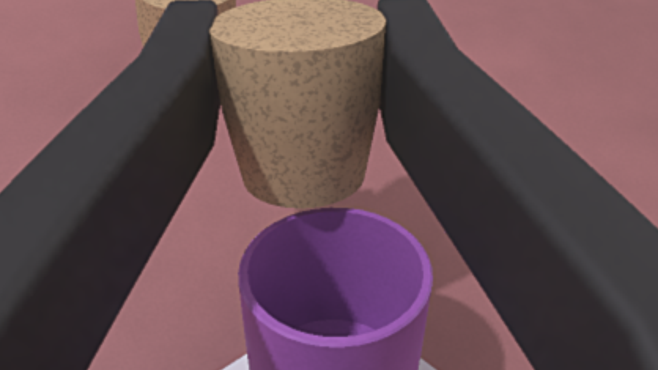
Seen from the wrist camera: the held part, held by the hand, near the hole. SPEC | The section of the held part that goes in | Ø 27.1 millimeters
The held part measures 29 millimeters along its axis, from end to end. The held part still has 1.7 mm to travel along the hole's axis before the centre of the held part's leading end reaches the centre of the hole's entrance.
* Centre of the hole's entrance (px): (335, 269)
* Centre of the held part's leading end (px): (303, 175)
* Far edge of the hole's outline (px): (333, 211)
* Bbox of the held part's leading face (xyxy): [243, 147, 364, 208]
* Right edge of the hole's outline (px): (422, 267)
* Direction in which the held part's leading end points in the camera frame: [0.03, 0.92, 0.40]
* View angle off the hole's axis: 44°
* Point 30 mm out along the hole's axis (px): (338, 108)
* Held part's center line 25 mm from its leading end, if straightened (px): (301, 52)
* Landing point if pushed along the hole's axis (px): (303, 182)
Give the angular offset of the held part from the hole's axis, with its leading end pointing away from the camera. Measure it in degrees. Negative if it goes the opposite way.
-8
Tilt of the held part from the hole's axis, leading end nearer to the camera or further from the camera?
Nearer
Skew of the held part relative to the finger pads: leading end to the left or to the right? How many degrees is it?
Right, 1°
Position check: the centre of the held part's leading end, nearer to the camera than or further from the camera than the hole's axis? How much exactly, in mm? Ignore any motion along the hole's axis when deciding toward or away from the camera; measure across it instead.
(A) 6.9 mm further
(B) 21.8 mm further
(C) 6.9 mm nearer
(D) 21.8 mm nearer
B
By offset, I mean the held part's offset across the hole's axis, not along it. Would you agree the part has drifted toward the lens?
No
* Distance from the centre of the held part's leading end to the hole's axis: 22.4 mm
